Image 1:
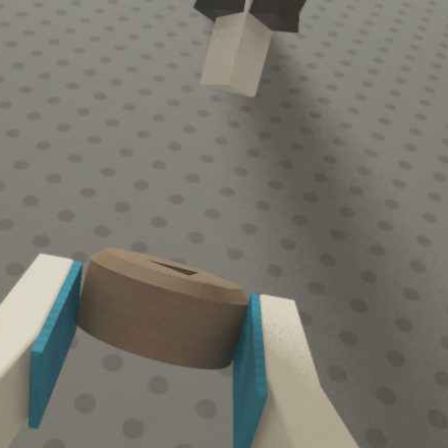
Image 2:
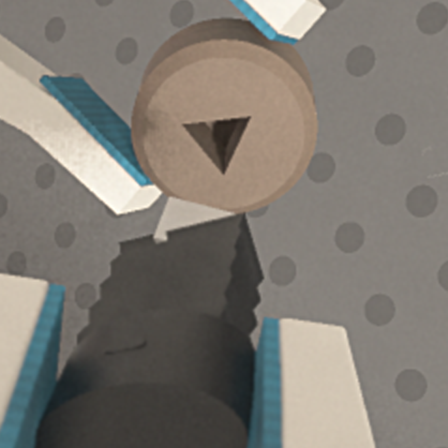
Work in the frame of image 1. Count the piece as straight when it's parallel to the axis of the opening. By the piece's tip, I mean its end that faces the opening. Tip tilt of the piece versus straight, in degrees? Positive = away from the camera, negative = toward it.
+6.0°

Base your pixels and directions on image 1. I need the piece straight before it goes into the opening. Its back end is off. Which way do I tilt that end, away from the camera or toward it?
Away from the camera.

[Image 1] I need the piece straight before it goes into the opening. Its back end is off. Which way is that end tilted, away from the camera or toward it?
Toward the camera.

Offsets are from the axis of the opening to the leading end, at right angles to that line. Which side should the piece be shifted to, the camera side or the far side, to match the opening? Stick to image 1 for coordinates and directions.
The far side, 2.1 mm.
